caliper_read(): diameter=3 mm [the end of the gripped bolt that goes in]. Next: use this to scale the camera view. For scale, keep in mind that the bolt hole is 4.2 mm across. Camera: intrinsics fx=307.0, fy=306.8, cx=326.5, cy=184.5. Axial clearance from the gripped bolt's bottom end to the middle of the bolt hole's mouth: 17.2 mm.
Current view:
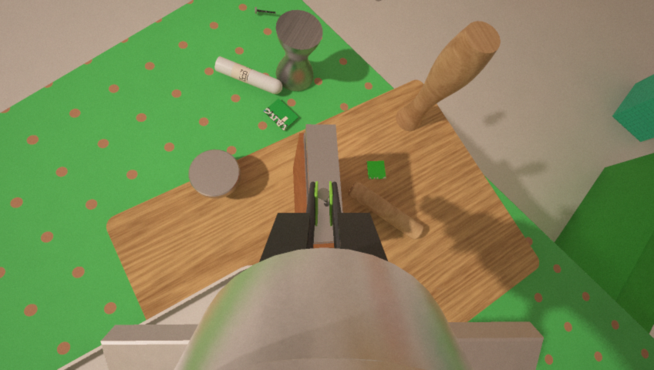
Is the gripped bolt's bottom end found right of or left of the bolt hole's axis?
Left
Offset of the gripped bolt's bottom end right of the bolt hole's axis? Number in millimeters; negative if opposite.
-3.3
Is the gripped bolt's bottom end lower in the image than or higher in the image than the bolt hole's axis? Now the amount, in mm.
Lower, 1.7 mm
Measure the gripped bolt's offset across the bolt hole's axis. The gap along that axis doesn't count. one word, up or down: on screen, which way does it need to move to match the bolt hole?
up
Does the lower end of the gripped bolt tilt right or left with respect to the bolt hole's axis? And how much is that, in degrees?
Right, 13°
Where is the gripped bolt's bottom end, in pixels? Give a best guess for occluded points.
[326, 201]
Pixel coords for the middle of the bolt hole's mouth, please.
[326, 203]
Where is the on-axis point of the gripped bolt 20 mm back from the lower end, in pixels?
[324, 195]
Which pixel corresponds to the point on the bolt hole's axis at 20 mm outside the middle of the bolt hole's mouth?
[331, 197]
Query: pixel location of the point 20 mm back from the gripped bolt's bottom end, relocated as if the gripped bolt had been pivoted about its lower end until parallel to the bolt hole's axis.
[331, 194]
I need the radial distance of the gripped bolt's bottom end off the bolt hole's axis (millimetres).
3.7 mm
